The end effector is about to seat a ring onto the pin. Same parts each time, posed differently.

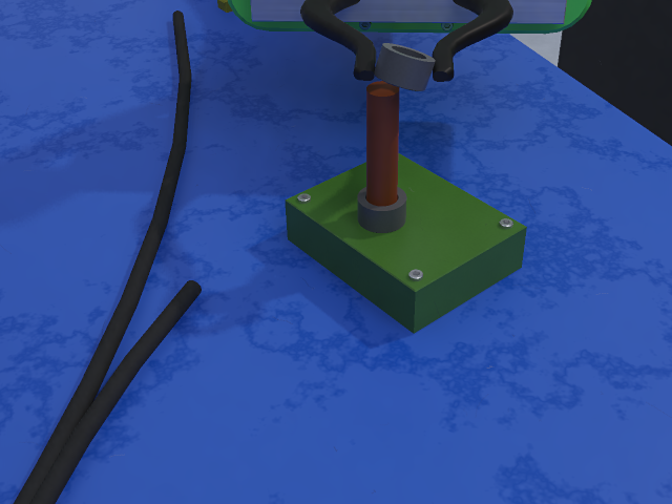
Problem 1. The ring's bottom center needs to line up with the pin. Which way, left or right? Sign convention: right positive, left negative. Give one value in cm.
-0.56

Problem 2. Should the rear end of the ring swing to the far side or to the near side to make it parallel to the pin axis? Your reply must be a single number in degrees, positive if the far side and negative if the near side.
-15

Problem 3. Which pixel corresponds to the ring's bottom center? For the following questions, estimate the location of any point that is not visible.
[399, 81]

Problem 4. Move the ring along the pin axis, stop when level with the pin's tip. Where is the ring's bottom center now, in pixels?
[399, 94]

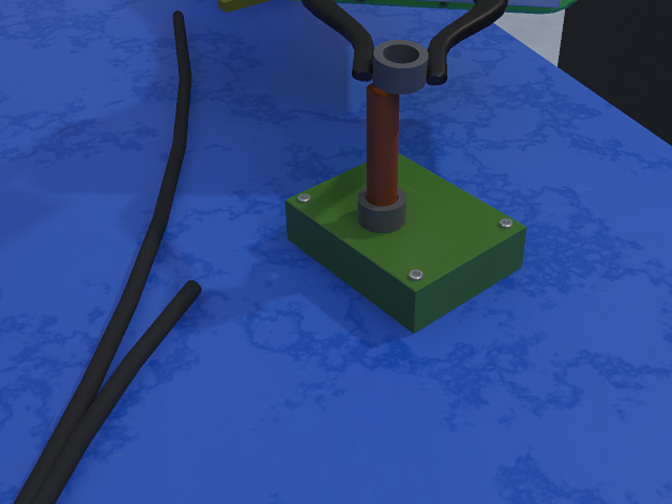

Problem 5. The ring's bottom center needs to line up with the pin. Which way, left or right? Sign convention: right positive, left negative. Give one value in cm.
-0.54

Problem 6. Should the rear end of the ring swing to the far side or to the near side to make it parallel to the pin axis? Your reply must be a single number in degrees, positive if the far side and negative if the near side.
5

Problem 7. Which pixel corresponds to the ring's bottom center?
[398, 80]

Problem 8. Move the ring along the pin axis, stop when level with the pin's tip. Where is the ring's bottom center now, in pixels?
[398, 87]
